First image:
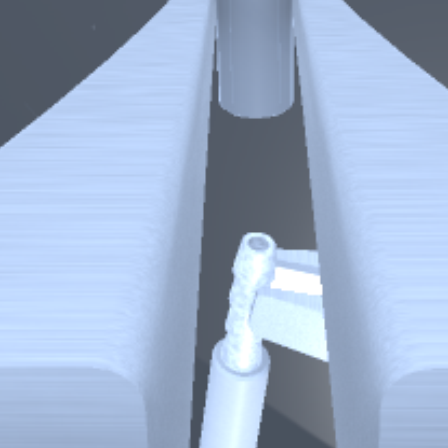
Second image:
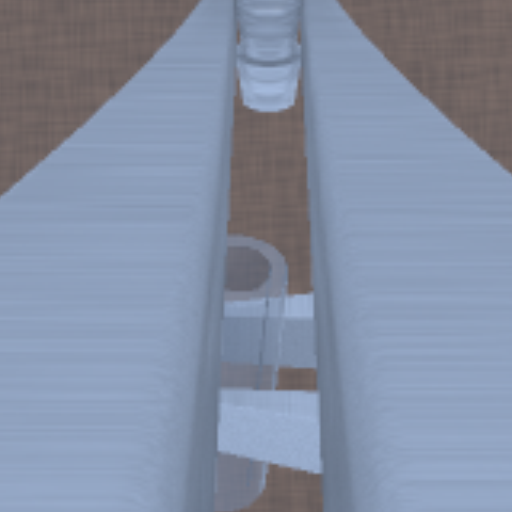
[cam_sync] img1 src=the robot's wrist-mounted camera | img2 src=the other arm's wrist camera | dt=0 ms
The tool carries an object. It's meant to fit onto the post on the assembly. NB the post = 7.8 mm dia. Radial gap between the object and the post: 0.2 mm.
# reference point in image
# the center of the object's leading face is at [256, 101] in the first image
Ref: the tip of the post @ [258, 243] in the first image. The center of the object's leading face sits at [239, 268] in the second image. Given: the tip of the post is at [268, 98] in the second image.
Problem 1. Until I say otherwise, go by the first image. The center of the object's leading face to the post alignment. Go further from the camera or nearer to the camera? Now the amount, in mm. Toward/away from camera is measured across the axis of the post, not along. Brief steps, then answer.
The first image: leading end at [256, 101], post at [258, 243]
The second image: leading end at [239, 268], post at [268, 98]
Let g be the gap along the axis, d the offset away from the first image's camera, and s the offset to the right in the first image
s ≈ -4.0 mm
In the first image it looks 22.9 mm out along the axis: 0.77 g + 0.64 d + 0.01 s = 22.9
In the second image it looks -3.8 mm across the axis (right is positive): -1.0 d + 0.09 s = -3.8
Solving: g = 26.9 mm, d = 3.4 mm
Final answer: nearer, 3.4 mm

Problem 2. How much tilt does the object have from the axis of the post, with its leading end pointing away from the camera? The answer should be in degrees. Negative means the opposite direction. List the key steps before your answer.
If it were straight, the object would be seen about 59° from end-on
It's seen about 63° from end-on
Its tail end leans 63 - 59 = 4° further from the camera, so its leading end points nearer to the camera
Final answer: -4

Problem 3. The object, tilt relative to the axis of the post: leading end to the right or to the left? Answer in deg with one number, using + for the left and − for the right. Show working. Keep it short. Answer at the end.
Leading end at [256, 101]
10 mm back along its center line: [255, 47]
If it were straight, that would be at [263, 50]
The difference has a component of 8.6 px to the left
At about 6.01 px/mm, that's 8.6 / 6.01 = 1.4 mm
Its tail end leans asin(1.4 / 10) = 8° that way, so its leading end points to the right
Final answer: -8

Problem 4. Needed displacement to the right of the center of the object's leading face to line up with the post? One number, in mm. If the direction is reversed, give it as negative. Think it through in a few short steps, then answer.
Leading end at [256, 101], post at [258, 243]
Gap along the axis ≈ 26.9 mm
Pushed straight on, it lands at [238, 227]
Its miss has a component of 22.5 px to the left
Scale that way ≈ 5.59 px/mm
Offset = 22.5 / 5.59 = 4.0 mm
Final answer: 4.0
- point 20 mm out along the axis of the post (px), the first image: [272, 150]
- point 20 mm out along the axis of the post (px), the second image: [268, 240]
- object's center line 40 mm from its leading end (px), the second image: [222, 470]
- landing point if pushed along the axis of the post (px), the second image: [237, 83]
